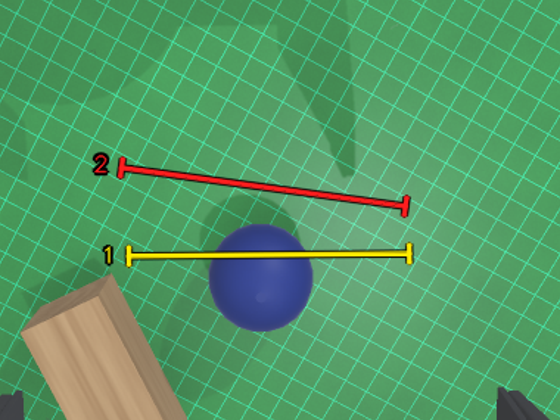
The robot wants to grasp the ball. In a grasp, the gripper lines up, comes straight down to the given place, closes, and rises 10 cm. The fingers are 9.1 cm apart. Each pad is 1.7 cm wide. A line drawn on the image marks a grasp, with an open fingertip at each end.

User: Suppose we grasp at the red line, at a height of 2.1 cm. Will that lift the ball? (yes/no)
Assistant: no
